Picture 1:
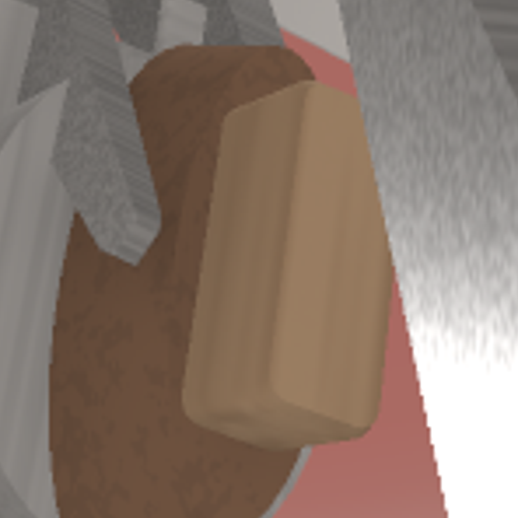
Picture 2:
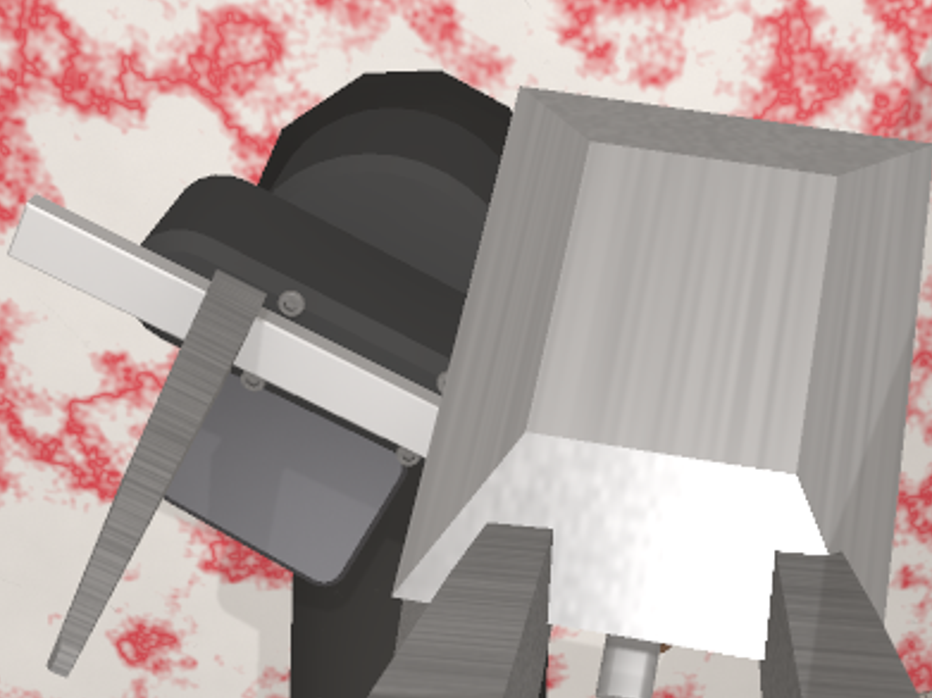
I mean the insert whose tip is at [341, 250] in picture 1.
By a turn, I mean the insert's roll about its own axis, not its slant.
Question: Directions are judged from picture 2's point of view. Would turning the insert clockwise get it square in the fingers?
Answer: no
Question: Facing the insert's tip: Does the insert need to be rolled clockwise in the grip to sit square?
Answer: yes
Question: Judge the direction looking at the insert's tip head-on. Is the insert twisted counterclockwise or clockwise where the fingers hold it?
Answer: counterclockwise
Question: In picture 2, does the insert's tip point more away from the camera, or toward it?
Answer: away
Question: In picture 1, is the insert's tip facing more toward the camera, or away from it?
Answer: toward
